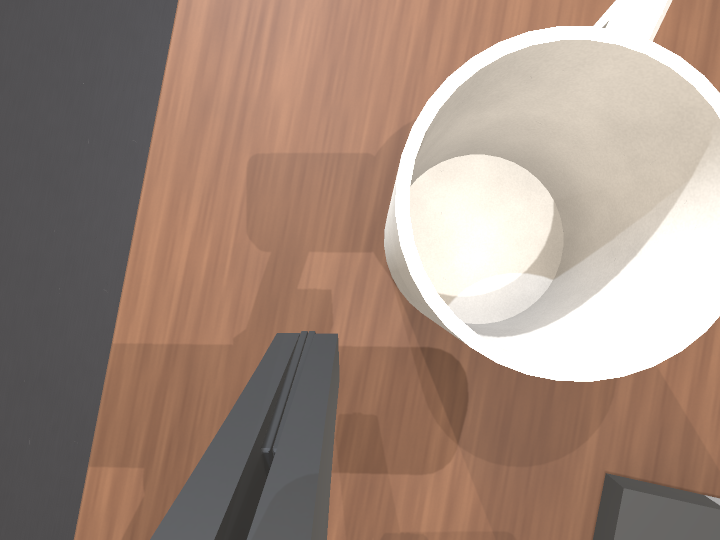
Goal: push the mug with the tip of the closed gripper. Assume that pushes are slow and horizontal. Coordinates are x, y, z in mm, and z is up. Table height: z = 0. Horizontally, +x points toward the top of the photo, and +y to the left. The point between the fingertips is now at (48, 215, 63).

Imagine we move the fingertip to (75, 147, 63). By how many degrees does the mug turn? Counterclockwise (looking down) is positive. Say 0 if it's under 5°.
20
